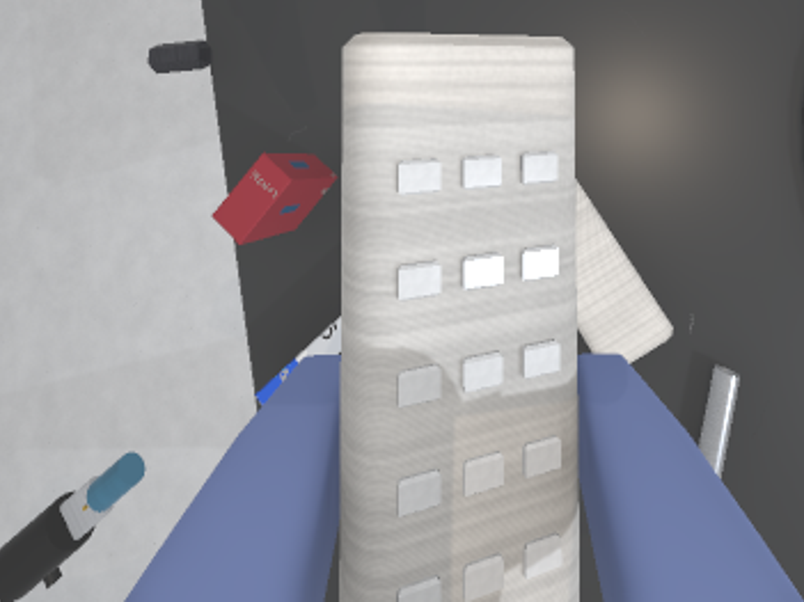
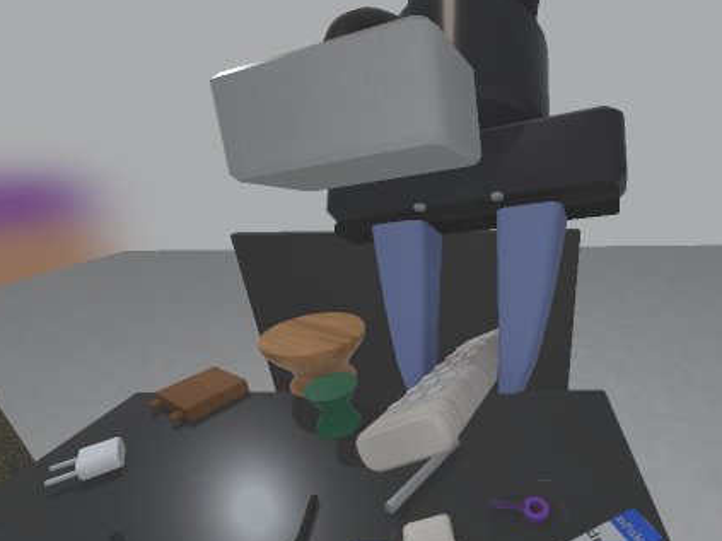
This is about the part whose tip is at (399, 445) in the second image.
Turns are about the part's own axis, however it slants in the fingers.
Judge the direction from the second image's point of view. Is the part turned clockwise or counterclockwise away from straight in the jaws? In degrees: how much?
20° counterclockwise
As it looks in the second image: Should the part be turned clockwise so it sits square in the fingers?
yes
